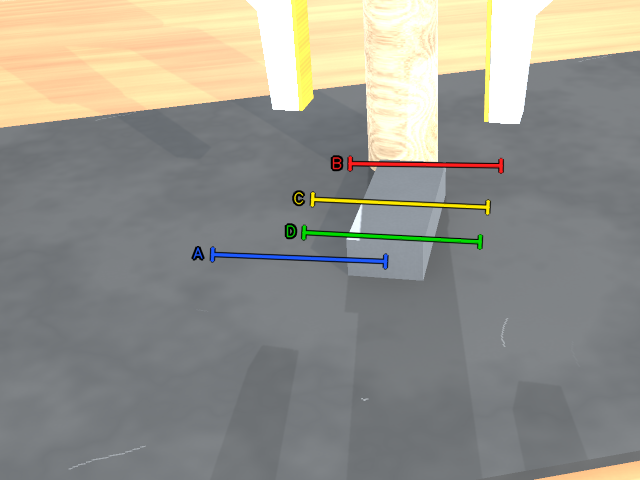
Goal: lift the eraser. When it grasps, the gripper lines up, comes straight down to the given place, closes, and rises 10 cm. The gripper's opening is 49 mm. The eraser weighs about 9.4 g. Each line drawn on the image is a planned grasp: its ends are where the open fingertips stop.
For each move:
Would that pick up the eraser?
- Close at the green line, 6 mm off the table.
Yes
